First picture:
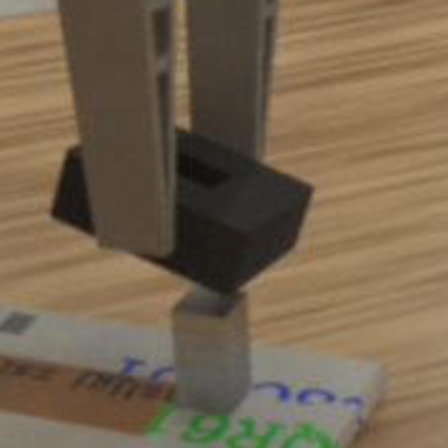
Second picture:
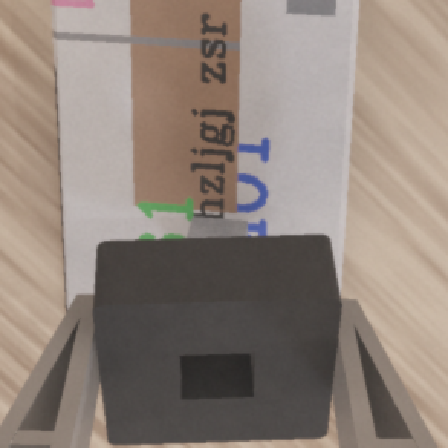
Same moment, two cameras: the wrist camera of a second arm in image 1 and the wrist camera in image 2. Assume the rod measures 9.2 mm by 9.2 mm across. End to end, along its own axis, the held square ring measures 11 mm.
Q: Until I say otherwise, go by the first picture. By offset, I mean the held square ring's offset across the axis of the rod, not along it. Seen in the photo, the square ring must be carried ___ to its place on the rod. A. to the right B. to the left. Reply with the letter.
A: A
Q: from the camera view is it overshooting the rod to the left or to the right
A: to the left
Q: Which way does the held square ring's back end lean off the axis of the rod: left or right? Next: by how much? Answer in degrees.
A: right, 20 degrees
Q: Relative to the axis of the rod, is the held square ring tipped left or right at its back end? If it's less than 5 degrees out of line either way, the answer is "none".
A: right
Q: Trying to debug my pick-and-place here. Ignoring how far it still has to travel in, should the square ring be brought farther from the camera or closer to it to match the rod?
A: Closer
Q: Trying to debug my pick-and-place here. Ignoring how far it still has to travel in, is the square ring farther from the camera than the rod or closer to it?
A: Farther
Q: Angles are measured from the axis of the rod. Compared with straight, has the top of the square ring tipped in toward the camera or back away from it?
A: It has tipped 2 degrees back away from the camera.
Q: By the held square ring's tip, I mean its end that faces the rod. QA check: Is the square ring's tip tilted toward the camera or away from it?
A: The tip is tilted 2° toward the camera.
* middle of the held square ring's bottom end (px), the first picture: (176, 232)
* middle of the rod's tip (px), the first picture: (209, 301)
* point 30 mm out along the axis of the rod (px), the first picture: (197, 118)
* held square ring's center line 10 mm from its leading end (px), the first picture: (194, 173)
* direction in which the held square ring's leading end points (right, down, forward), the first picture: [-0.32, 0.83, 0.45]
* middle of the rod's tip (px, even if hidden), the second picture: (205, 304)
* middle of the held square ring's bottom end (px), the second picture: (214, 310)
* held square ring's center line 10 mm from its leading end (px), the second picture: (217, 373)
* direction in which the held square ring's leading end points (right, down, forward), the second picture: [-0.03, -0.60, 0.80]
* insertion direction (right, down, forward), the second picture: [0.15, -0.34, 0.93]
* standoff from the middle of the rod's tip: 9.7 mm
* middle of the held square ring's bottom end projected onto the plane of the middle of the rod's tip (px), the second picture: (222, 271)
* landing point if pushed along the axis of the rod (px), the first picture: (180, 288)
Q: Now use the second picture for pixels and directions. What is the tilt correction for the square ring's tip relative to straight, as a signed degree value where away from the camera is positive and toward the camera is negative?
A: +15°
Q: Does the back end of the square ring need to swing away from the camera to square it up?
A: No
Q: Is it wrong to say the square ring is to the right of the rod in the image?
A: No
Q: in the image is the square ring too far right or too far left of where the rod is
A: too far right
